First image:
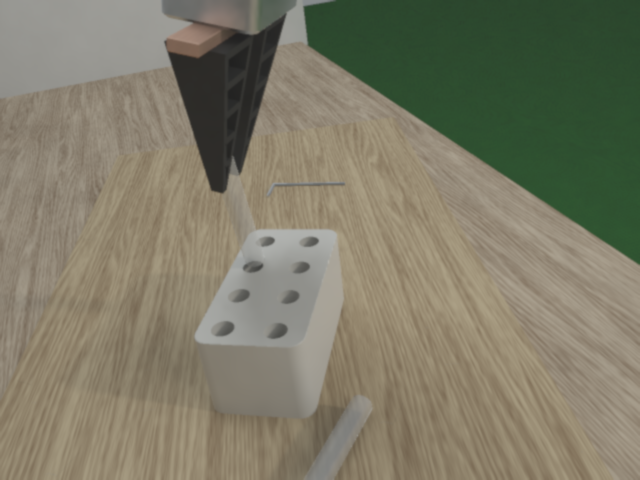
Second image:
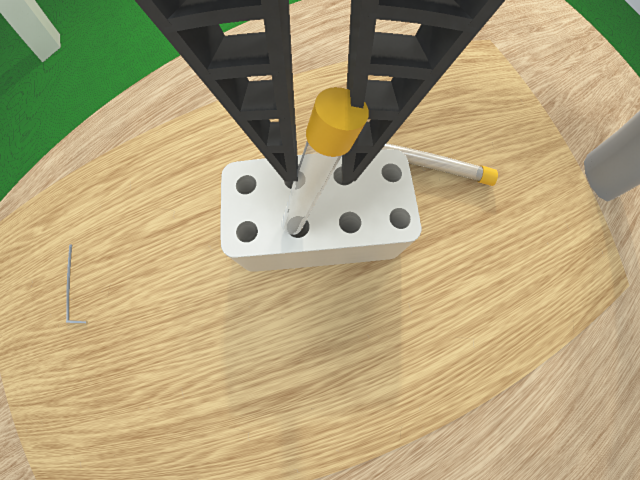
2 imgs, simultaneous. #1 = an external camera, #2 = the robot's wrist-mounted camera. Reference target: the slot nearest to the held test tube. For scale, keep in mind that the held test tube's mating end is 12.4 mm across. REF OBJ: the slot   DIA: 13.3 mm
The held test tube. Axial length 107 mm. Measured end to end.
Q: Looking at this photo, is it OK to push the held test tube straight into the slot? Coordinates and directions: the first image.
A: No. Swing the held test tube's rear end 5 deg right and 11 deg away from the camera, pivoting on its lower end. Move the held test tube 2 mm left and 3 mm towards the camera. Then guide it straight in.
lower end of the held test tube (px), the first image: (255, 260)
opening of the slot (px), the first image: (253, 266)
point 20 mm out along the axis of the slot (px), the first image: (247, 239)
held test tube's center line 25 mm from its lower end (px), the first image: (245, 231)
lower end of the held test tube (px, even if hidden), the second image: (291, 224)
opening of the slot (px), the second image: (298, 226)
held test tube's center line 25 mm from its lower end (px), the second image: (298, 209)
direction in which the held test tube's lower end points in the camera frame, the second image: [-0.21, 0.25, 0.95]
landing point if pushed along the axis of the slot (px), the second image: (292, 225)
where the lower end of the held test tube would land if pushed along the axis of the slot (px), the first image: (255, 263)
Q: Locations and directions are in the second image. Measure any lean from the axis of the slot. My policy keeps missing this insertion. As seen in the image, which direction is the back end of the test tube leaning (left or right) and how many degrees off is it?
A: Right, 12 degrees
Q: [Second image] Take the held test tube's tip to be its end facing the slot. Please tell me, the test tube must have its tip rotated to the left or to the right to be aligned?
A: To the right.
